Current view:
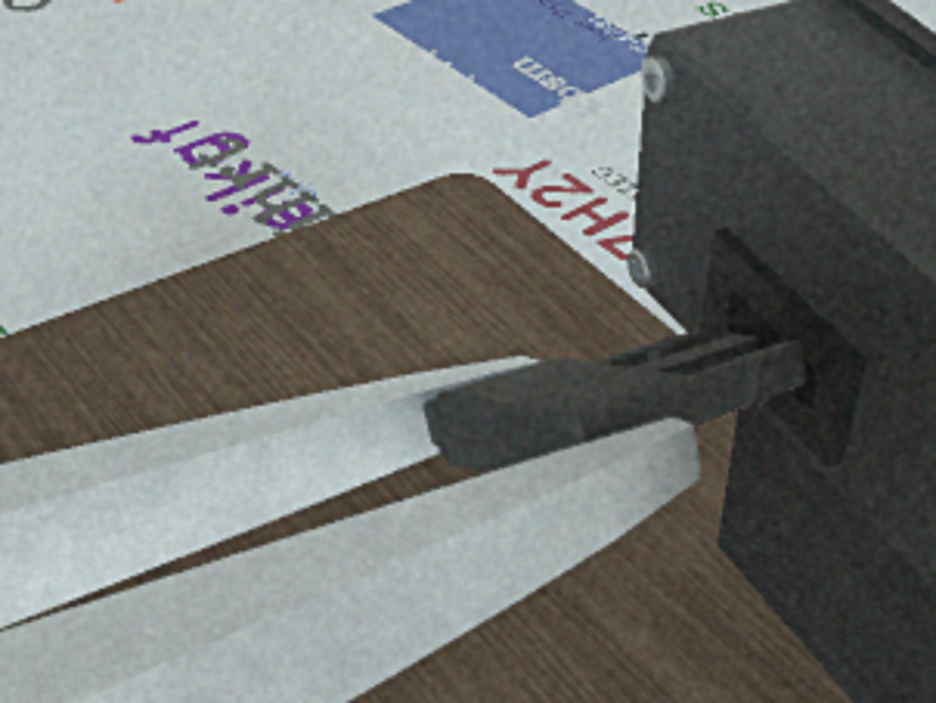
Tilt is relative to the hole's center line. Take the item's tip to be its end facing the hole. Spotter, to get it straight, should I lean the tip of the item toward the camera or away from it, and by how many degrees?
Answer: Toward the camera, 21°

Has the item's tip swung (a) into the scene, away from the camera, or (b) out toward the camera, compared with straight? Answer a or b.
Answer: a

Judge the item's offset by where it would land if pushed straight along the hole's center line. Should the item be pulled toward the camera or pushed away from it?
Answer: pushed

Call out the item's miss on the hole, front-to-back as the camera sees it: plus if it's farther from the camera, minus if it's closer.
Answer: -1.9 mm

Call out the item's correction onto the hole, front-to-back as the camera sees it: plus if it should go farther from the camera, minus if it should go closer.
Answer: +1.9 mm

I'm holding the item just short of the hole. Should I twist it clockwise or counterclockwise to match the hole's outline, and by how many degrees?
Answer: Clockwise, 25 degrees.

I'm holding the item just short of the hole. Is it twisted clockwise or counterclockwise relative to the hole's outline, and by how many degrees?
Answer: Counterclockwise, 25 degrees.

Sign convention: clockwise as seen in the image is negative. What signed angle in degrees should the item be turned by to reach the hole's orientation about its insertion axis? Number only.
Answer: -25
